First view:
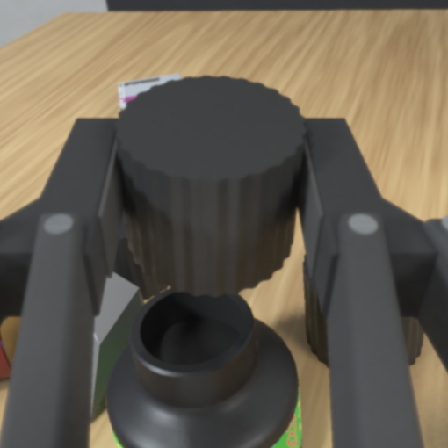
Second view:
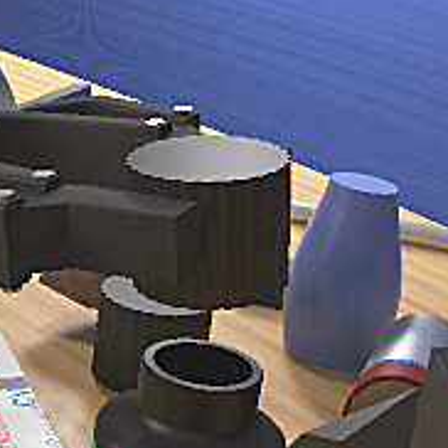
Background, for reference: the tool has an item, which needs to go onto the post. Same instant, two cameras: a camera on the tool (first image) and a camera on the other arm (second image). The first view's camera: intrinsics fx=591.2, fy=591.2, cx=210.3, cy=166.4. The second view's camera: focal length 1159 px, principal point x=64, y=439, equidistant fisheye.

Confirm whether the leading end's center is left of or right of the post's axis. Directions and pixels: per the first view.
right
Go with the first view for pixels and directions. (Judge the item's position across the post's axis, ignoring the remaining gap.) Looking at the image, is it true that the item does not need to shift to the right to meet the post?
Yes
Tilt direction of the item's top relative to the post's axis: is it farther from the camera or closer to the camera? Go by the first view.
closer
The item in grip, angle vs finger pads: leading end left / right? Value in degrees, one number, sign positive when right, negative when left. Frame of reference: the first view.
0
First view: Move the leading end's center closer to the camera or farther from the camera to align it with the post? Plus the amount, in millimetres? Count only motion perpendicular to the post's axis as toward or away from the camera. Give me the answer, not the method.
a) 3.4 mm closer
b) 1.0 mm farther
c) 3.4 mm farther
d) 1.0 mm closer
d
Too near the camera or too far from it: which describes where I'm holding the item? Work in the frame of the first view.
Too far from it.
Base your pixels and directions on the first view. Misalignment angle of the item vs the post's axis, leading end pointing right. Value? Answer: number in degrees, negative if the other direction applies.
-6
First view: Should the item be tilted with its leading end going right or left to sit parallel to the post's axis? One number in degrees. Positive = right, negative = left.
6
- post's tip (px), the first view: x=191, y=323
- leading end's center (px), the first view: x=210, y=232
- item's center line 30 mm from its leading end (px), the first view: x=210, y=122
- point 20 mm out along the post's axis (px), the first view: x=179, y=261
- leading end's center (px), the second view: x=210, y=278
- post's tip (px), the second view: x=203, y=363
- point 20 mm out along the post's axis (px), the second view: x=215, y=290
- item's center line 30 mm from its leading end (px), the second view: x=208, y=158
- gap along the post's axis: 26.0 mm
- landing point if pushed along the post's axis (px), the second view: x=195, y=375
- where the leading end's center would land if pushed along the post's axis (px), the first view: x=222, y=315
